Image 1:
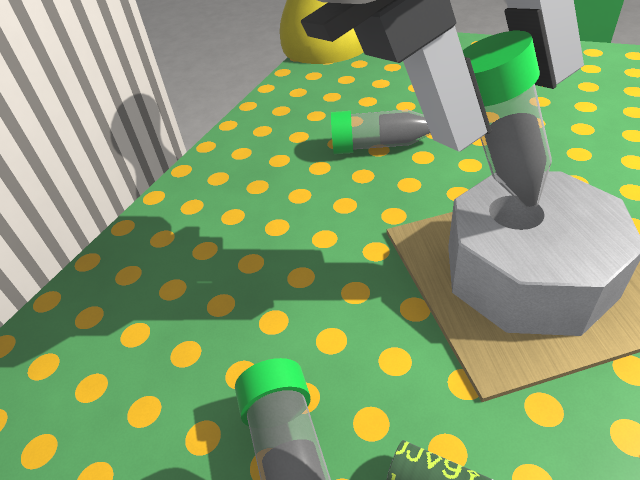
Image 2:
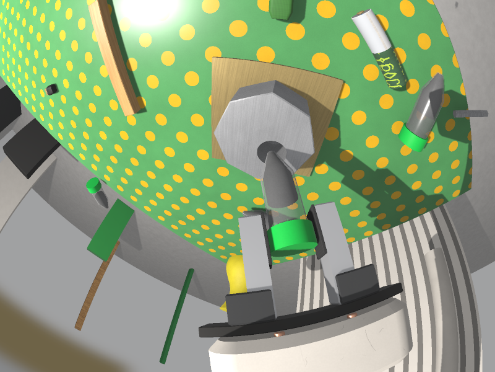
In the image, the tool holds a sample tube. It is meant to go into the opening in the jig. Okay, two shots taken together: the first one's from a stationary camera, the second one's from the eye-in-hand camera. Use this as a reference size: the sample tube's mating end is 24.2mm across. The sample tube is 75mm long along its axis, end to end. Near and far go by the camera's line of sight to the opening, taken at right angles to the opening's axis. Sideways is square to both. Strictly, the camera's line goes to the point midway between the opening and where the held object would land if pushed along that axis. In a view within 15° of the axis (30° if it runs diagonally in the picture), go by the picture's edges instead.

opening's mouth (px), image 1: [516, 212]
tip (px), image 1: [531, 204]
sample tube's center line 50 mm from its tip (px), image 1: [505, 109]
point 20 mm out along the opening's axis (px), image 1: [524, 178]
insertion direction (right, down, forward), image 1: [0.10, 0.72, 0.69]
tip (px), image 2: [271, 153]
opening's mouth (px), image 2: [271, 153]
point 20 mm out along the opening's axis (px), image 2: [269, 168]
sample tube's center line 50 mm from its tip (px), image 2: [285, 212]
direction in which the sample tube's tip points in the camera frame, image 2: [-0.12, -0.84, 0.53]
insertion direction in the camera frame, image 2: [0.18, -0.70, 0.69]
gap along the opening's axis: 11 mm
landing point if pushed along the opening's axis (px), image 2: [272, 145]
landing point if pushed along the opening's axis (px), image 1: [526, 221]
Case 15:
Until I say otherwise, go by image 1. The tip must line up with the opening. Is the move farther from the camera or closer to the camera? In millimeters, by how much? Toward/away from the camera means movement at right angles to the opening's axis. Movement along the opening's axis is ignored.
farther, 5 mm
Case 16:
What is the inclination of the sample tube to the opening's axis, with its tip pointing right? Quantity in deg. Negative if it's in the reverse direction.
21
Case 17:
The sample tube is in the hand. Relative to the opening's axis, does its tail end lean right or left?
left
